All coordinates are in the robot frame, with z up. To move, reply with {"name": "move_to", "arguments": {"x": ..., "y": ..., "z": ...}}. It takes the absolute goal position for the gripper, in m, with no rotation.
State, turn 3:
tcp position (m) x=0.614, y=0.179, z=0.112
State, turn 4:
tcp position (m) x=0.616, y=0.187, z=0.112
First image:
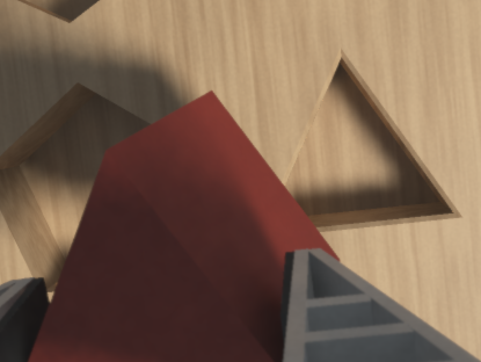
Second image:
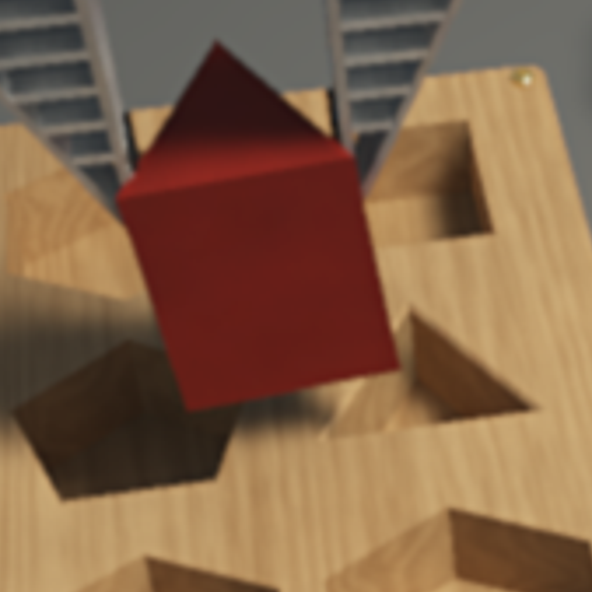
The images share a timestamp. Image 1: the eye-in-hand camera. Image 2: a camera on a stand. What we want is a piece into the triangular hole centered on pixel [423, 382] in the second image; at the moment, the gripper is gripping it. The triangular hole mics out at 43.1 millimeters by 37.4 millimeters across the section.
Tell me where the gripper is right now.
x=0.616, y=0.187, z=0.112

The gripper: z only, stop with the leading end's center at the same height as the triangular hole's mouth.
{"name": "move_to", "arguments": {"x": 0.616, "y": 0.187, "z": 0.094}}

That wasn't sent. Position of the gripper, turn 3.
x=0.614, y=0.179, z=0.112

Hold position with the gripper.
{"name": "move_to", "arguments": {"x": 0.616, "y": 0.187, "z": 0.112}}
